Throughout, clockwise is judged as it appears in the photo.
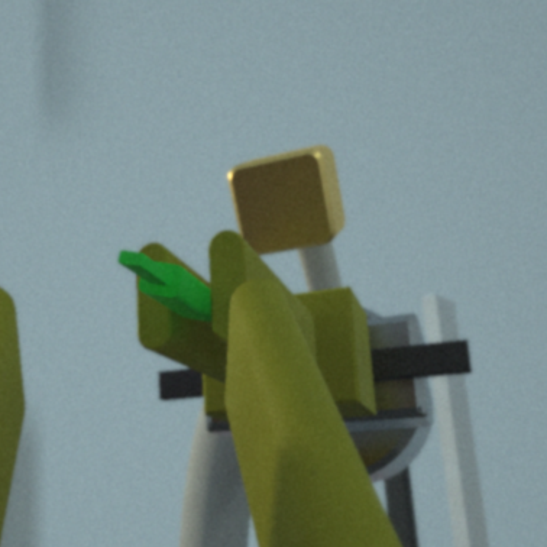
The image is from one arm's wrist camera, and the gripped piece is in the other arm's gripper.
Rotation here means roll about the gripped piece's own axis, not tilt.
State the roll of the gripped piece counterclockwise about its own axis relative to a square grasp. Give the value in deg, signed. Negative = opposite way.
-17

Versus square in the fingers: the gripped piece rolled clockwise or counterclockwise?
clockwise
